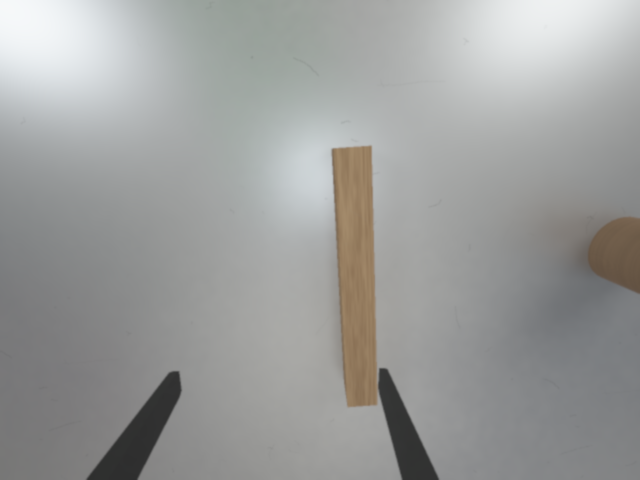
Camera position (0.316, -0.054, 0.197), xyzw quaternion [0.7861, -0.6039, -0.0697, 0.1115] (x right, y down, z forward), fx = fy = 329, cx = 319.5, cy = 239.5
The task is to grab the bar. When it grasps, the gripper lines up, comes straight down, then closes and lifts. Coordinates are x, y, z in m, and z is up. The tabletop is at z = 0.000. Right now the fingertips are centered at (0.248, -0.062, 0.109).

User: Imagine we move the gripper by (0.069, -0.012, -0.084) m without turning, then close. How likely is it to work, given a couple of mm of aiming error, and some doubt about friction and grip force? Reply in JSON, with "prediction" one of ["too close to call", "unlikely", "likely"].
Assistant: {"prediction": "too close to call"}
